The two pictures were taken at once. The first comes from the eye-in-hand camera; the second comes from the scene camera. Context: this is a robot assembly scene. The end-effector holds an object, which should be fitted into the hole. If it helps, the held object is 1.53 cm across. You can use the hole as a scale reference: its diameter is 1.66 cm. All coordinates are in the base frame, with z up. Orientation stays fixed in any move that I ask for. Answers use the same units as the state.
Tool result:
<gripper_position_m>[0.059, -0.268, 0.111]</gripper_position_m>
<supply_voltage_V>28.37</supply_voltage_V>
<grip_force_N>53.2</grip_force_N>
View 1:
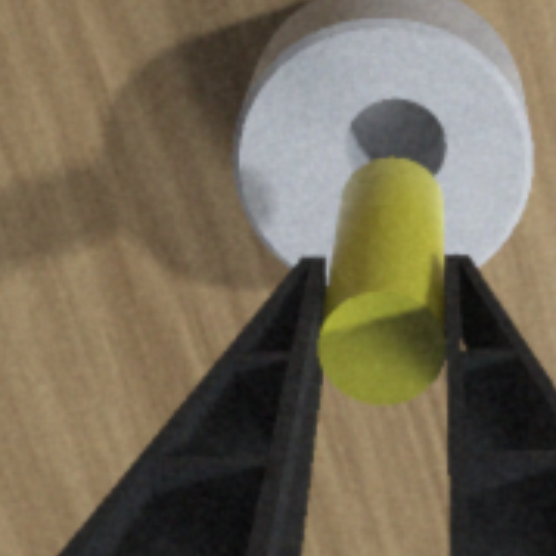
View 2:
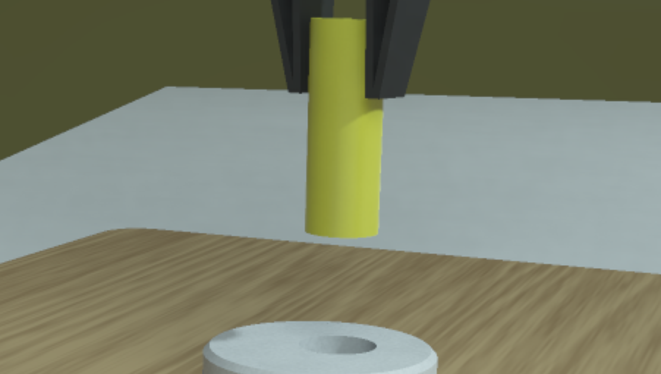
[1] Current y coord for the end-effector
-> -0.268
